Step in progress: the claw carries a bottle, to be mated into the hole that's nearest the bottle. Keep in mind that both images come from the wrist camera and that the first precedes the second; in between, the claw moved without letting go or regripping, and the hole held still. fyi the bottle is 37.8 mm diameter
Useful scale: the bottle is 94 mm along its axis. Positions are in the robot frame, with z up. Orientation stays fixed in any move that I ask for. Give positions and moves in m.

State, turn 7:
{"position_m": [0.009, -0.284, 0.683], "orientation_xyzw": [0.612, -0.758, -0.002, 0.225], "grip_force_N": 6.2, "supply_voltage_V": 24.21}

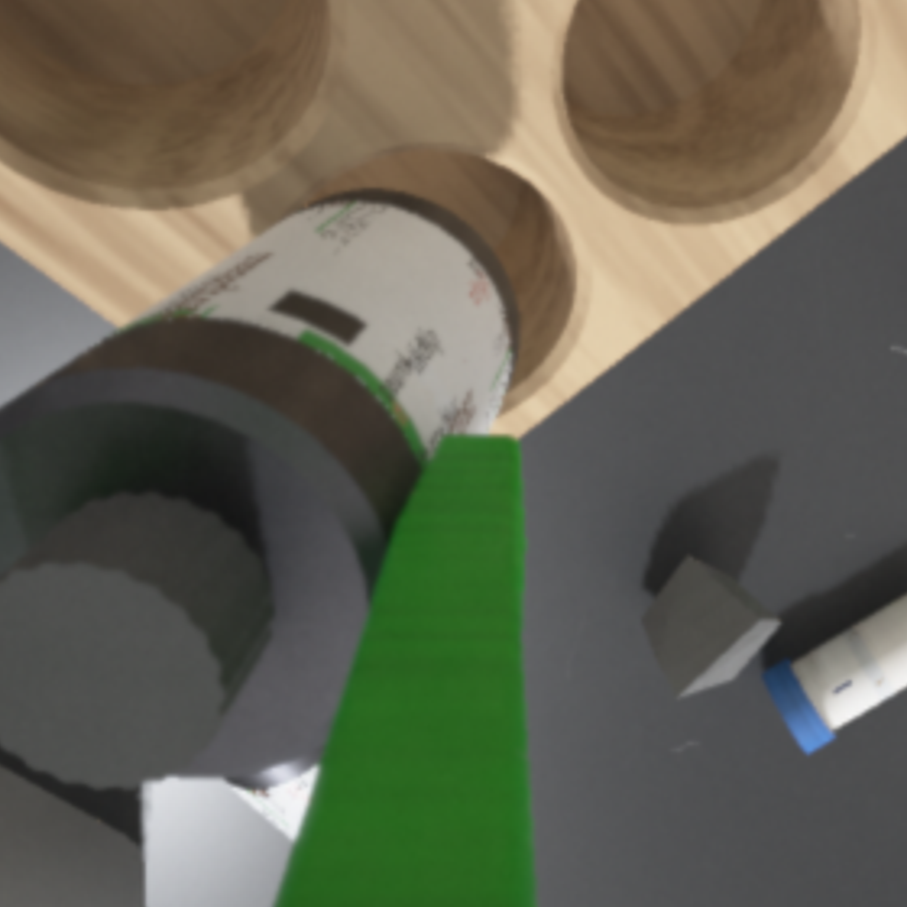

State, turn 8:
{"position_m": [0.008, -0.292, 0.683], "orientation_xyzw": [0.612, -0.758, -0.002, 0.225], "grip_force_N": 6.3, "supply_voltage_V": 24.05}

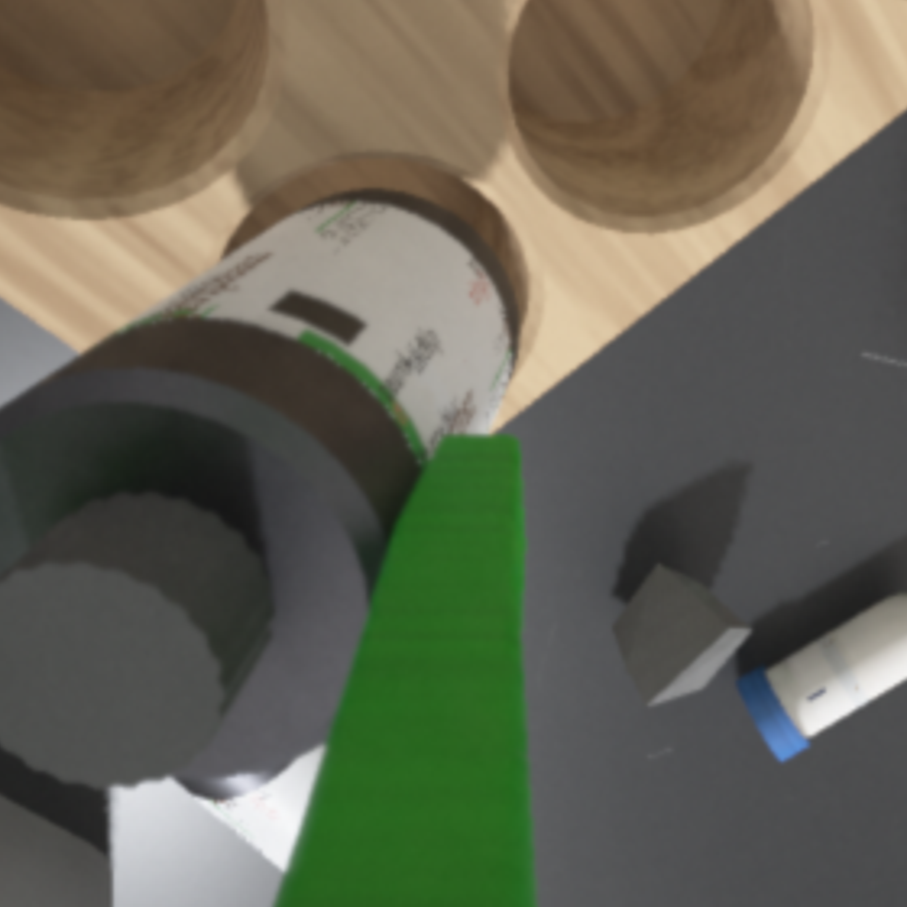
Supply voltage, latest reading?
24.05 V

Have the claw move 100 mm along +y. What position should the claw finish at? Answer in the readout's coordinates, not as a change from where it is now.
[0.008, -0.192, 0.683]

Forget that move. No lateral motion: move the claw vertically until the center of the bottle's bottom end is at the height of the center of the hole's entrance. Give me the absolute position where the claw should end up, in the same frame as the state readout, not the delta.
[0.008, -0.292, 0.670]

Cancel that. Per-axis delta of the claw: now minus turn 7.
[-0.001, -0.008, 0.000]
